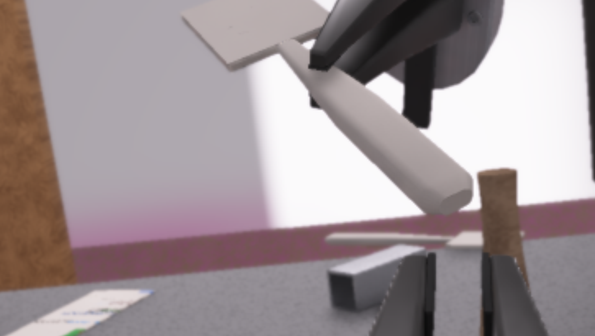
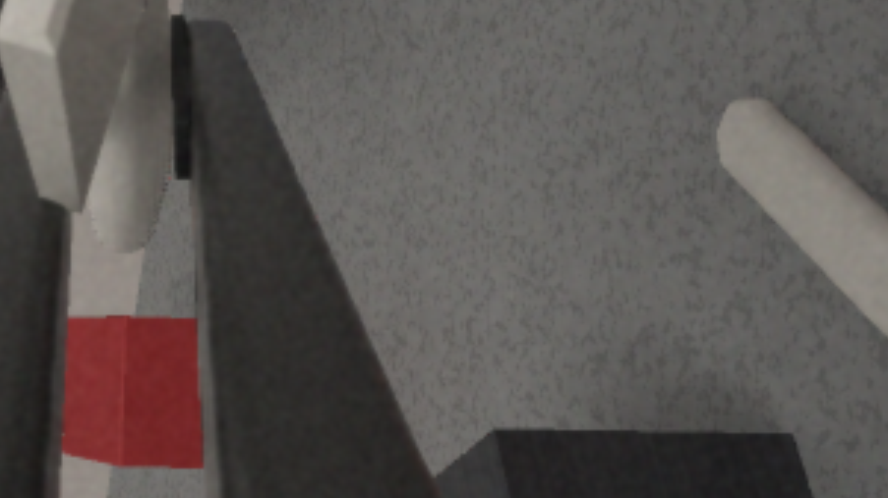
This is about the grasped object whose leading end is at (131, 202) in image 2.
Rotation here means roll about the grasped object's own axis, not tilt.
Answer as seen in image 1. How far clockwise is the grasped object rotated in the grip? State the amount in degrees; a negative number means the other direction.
-16
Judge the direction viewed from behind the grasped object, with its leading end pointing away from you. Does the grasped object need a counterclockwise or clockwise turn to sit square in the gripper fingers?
Counterclockwise
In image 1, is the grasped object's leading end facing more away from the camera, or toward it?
Toward
